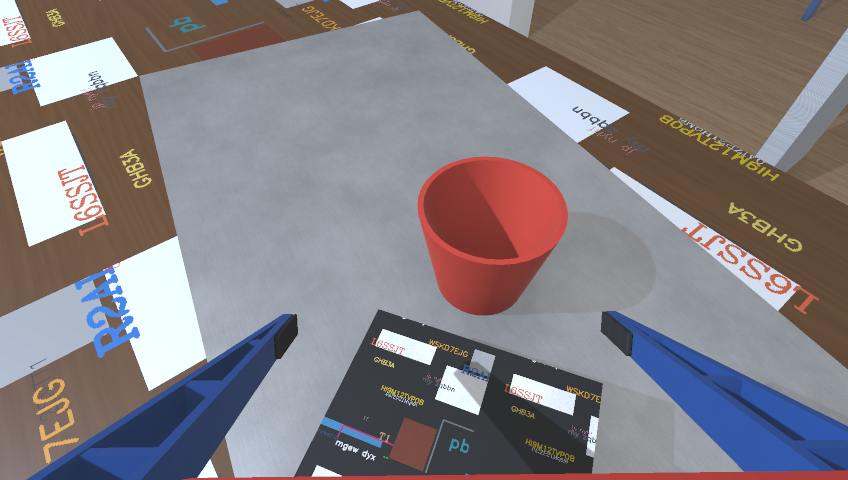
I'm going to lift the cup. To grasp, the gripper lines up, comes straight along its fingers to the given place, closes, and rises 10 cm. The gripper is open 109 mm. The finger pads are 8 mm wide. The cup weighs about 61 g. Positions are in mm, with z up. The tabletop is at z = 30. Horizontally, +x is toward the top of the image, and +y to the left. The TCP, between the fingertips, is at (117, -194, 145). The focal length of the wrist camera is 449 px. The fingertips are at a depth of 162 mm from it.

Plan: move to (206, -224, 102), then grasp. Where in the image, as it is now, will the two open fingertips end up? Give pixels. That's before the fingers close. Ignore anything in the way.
(396, 220) and (591, 218)

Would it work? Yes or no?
Yes

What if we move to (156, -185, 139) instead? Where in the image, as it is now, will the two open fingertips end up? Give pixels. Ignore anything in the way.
(296, 248) and (552, 246)

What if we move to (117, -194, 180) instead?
(272, 264) and (636, 261)

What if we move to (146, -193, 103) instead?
(326, 312) and (556, 310)

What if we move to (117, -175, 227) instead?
(129, 137) and (626, 134)

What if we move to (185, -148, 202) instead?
(170, 76) and (474, 74)

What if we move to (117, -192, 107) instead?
(311, 368) and (568, 365)

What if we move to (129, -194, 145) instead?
(303, 294) and (592, 291)

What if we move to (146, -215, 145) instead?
(364, 259) and (636, 257)
